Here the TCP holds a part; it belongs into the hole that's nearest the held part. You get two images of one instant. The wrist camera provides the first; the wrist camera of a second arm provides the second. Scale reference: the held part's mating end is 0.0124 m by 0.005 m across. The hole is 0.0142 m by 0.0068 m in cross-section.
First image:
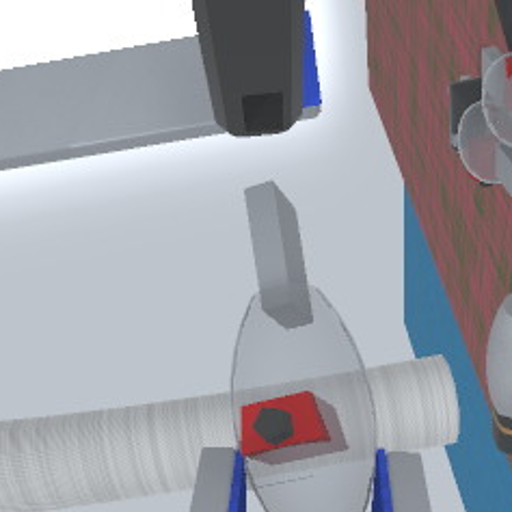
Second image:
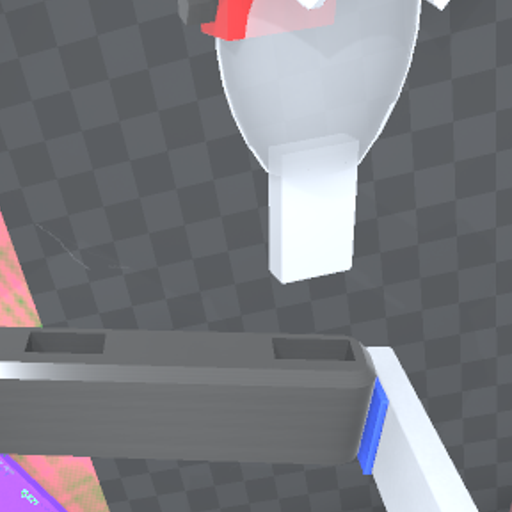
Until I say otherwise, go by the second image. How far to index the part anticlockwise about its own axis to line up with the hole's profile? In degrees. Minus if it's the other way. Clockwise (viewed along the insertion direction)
-17
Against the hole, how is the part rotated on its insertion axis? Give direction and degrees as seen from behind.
Anticlockwise 17°
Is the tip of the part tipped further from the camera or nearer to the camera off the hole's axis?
nearer
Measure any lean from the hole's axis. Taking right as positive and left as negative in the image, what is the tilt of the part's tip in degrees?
7°
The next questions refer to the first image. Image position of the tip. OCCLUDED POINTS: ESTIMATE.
(270, 198)
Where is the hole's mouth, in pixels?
(263, 113)
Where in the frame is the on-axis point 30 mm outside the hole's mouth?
(278, 287)
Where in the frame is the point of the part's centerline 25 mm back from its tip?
(292, 340)
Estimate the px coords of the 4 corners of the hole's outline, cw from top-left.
(241, 96), (282, 91), (283, 128), (246, 132)
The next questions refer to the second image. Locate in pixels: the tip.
(310, 271)
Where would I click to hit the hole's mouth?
(312, 349)
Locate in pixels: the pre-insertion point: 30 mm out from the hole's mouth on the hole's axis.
(340, 187)
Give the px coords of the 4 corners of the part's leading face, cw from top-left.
(271, 272), (336, 259), (349, 269), (282, 283)
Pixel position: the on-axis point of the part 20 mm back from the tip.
(313, 149)
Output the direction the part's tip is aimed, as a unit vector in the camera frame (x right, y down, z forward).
[0.11, 0.82, 0.56]
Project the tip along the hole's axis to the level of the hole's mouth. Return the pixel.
(297, 348)
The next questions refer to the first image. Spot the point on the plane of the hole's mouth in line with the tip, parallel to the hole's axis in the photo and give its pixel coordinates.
(262, 106)
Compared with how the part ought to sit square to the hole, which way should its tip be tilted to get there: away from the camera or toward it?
Toward it
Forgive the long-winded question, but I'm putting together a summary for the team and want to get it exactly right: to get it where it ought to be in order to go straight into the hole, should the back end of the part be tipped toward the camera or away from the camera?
Away
